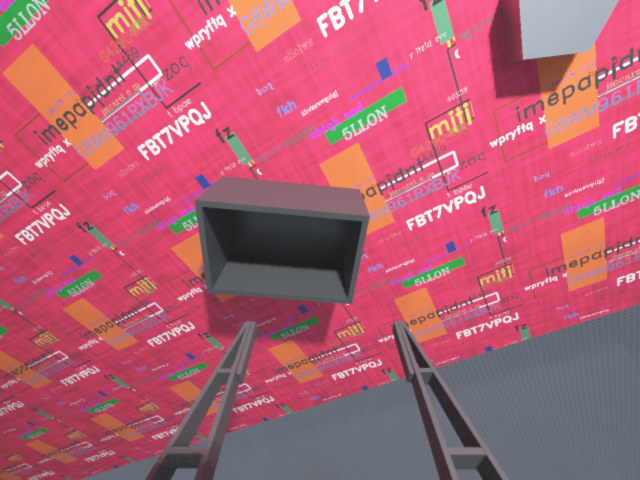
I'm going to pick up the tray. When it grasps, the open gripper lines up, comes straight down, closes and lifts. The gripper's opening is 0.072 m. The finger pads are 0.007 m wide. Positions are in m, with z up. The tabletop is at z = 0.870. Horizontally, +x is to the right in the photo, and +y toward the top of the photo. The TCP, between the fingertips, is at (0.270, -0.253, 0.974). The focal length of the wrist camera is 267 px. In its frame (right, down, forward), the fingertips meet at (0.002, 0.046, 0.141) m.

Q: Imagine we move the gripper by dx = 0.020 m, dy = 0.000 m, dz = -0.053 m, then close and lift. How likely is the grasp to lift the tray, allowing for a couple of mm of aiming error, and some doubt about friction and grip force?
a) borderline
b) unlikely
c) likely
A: a

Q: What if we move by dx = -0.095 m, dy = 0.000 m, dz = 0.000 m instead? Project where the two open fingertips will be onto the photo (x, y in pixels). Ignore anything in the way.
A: (78, 325) and (212, 324)

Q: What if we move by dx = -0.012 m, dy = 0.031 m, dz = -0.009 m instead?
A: (229, 268) and (372, 267)

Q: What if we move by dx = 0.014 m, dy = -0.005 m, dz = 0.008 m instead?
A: (282, 344) and (423, 344)

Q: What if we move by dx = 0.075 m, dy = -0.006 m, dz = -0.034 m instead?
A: (383, 293) and (494, 292)
